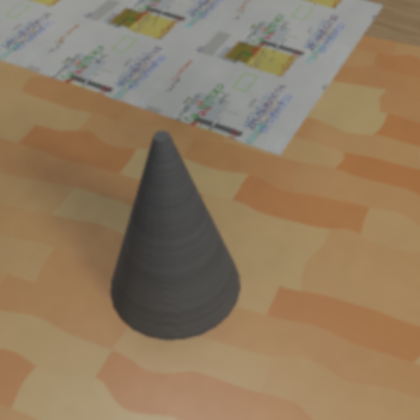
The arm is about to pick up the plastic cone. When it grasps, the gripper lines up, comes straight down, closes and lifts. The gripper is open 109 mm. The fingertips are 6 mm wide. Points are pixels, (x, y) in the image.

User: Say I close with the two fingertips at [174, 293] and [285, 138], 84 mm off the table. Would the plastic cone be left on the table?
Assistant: Yes.
